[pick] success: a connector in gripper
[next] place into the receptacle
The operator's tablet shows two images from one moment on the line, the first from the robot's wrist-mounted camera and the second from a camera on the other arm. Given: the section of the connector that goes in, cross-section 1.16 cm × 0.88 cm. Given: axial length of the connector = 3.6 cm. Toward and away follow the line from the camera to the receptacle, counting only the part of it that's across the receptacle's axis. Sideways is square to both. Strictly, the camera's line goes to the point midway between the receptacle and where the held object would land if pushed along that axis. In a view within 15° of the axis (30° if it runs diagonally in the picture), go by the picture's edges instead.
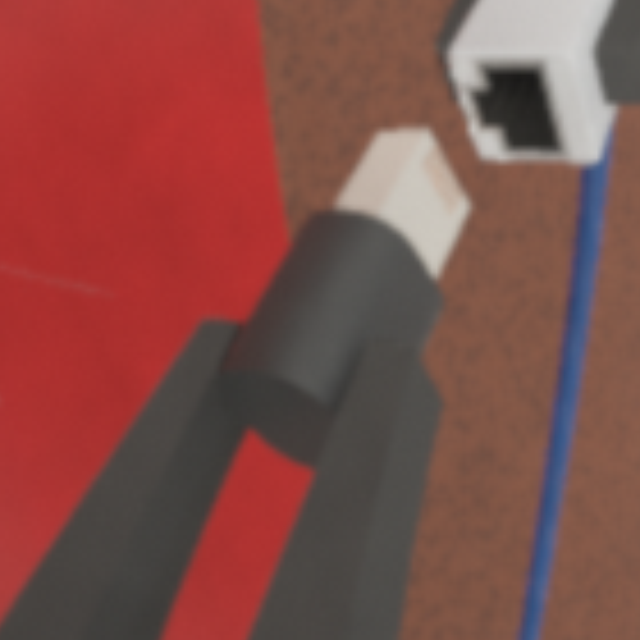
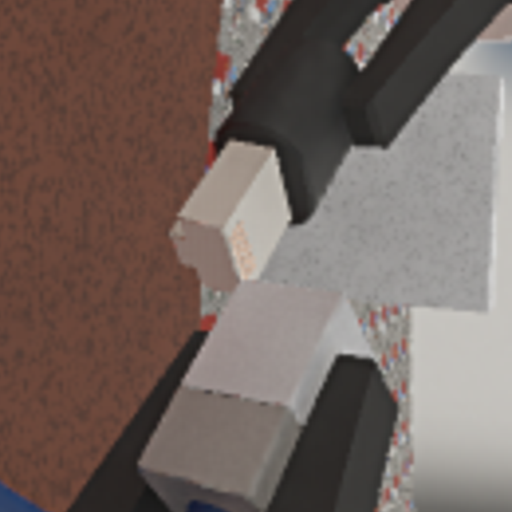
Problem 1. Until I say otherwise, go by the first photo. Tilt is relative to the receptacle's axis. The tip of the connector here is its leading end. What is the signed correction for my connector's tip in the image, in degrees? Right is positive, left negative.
-2°

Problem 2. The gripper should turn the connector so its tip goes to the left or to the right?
So the tip goes to the left.

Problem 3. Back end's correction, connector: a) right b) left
a

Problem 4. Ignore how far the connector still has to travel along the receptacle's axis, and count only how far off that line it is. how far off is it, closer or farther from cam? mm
farther, 13 mm

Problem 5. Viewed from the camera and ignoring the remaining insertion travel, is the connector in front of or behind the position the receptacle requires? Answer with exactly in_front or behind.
behind

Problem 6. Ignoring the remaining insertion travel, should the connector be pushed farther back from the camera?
No.

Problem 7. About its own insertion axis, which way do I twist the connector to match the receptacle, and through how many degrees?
Clockwise, through 9 degrees.

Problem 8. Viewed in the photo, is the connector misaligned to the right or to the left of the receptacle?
Left

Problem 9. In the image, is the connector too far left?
Yes

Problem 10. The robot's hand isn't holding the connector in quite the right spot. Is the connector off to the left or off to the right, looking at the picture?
It's off to the left.
